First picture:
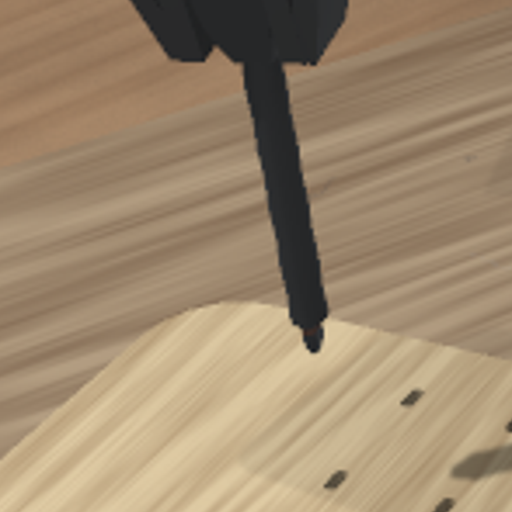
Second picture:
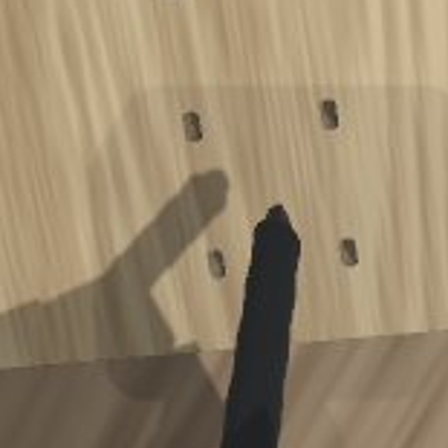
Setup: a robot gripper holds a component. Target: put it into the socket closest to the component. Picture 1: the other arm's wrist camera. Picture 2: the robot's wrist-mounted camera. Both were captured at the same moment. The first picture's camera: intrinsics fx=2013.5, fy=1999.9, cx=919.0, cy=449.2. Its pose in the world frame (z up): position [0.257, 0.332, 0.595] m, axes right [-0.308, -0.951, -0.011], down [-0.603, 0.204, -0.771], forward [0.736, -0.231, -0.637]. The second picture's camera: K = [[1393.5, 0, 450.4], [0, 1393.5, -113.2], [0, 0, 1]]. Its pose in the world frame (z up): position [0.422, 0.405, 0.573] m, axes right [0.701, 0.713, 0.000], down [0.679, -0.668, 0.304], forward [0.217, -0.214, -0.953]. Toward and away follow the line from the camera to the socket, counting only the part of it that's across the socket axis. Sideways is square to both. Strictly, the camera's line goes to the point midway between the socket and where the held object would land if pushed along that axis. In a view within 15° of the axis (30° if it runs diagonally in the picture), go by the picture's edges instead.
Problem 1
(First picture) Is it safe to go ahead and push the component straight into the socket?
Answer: Not yet. Tilt the component's back end 3° left and 5° towards the camera, pivoting on its leading end. Twist it 17° clockwise, as seen from its back end. Move the component 2 mm left and 2 mm away from the camera. Then guide it straight in.
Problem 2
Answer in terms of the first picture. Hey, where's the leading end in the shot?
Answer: [316, 349]
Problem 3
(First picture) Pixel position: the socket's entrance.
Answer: [336, 480]
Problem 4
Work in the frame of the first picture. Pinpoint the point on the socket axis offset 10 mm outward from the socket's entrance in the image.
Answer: [320, 418]
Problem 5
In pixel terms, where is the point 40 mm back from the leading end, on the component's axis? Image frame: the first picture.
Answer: [255, 31]
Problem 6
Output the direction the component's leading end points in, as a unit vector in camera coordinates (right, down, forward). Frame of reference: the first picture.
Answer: [-0.01, 0.83, 0.56]
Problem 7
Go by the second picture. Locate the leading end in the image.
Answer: [281, 212]
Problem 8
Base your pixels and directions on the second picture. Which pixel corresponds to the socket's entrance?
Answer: [329, 114]
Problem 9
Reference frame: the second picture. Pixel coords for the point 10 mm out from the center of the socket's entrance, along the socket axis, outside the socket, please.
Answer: [321, 157]
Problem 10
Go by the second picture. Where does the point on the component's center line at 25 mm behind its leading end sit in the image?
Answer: [255, 398]
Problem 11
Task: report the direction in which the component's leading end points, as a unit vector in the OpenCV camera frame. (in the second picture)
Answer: [-0.03, -0.39, 0.92]
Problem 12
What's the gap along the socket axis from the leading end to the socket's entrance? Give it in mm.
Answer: 22 mm
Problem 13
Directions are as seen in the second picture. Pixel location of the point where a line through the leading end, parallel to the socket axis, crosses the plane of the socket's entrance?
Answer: [303, 110]
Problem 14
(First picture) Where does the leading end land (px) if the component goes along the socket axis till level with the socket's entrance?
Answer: [351, 488]
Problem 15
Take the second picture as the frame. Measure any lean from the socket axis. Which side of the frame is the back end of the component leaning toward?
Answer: Right
